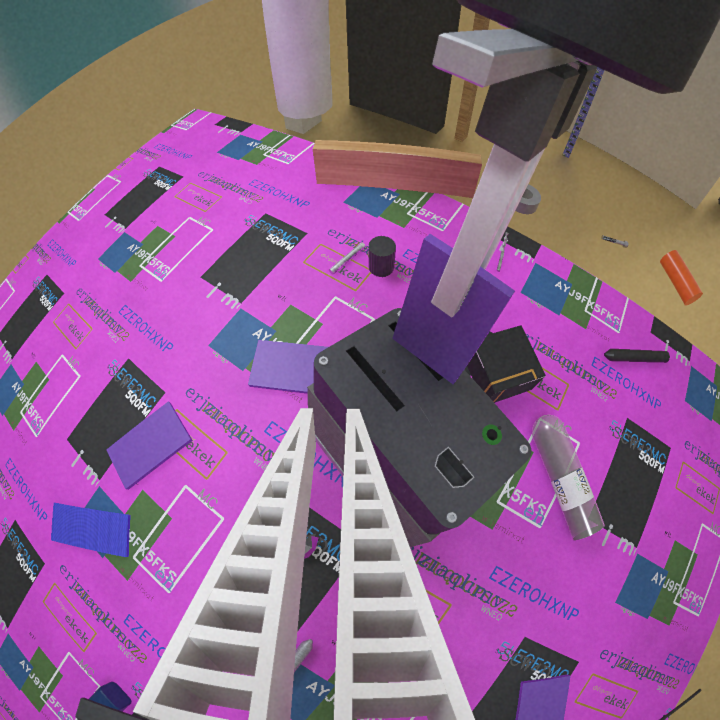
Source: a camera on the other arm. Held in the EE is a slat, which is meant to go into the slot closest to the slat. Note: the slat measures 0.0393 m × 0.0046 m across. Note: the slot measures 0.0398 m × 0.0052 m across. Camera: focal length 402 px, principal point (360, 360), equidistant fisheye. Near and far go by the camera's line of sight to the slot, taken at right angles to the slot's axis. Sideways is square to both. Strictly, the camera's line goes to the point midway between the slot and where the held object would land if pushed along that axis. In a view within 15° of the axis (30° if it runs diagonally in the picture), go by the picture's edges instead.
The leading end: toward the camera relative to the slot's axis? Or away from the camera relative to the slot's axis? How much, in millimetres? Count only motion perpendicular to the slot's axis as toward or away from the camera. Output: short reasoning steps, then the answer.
Leading end at (424, 358), slot at (416, 350)
Gap along the axis ≈ 0.1 mm
Pushed straight in, it lands at (424, 358)
Its miss has a component of 4.5 px toward the camera
Scale that way ≈ 1.62 px/mm
Offset = 4.5 / 1.62 = 2.8 mm
Answer: 2.8 mm toward
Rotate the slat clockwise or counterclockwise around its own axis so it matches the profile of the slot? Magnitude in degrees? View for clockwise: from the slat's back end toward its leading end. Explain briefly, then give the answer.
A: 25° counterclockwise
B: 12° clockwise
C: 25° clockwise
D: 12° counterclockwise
Across its leading end, its midline runs from (394, 336) to (455, 381)
Matched to the slot, that would run from (400, 331) to (450, 386)
So it's rolled about 12° counterclockwise
Answer: B
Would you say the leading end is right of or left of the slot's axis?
right
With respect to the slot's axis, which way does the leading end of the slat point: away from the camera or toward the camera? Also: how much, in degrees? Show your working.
If it were straight, the slat would be seen about 34° from end-on
It's seen about 34° from end-on
Its back end leans 34 - 34 = 0°
Answer: 0°
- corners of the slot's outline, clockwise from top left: (388, 325), (395, 321), (445, 375), (438, 380)
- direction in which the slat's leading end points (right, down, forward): [-0.11, 0.49, 0.86]
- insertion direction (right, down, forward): [-0.11, 0.49, 0.86]
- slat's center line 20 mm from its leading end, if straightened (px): (435, 337)
